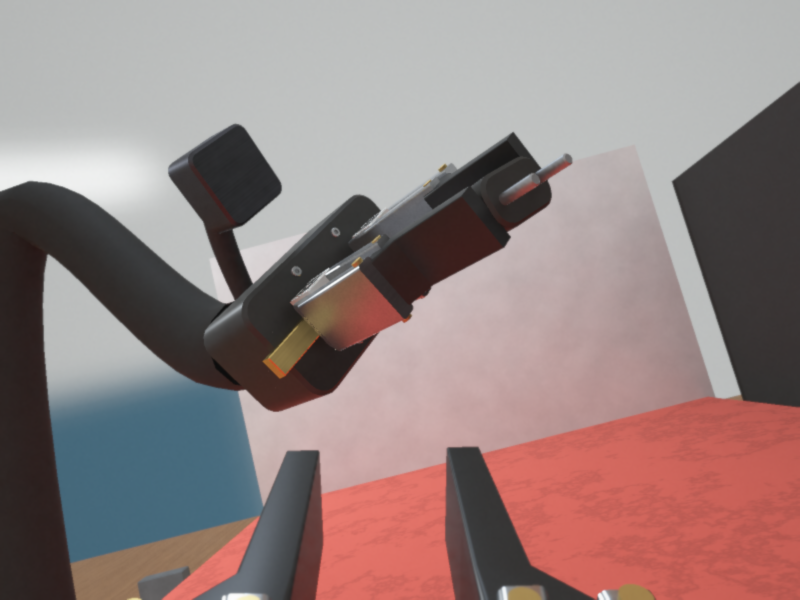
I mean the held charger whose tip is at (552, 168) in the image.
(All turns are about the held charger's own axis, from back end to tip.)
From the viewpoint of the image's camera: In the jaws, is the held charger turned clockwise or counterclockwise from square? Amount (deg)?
14° clockwise
